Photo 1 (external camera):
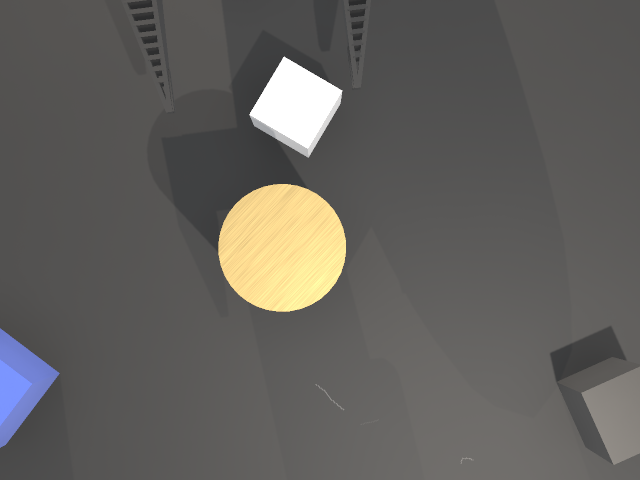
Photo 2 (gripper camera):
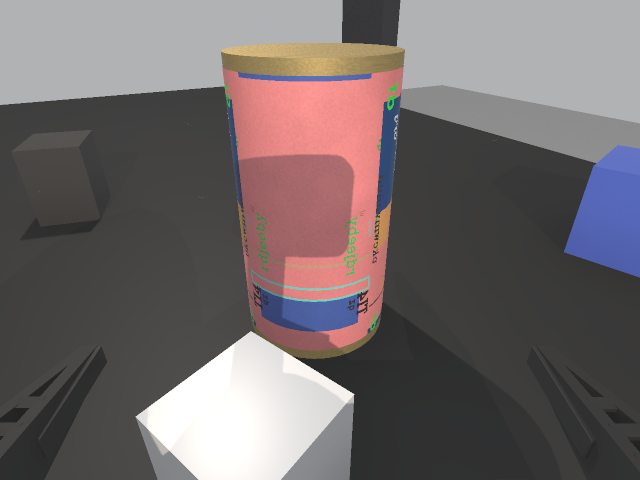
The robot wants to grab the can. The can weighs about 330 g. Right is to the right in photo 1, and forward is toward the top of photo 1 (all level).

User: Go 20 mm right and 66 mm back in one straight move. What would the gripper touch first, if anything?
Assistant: The cube
